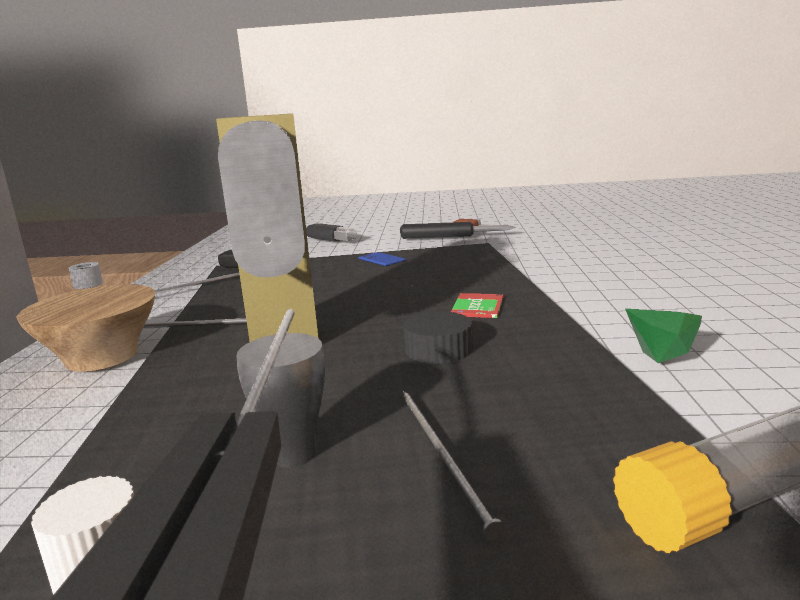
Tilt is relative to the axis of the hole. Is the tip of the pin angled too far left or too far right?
Too far right
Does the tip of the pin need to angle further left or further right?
Further left
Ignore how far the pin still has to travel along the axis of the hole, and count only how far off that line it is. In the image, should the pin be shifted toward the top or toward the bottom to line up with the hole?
Toward the top
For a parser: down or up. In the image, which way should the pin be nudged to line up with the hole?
up
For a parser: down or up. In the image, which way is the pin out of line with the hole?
down
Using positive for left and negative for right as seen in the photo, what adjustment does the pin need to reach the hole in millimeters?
+8.1 mm
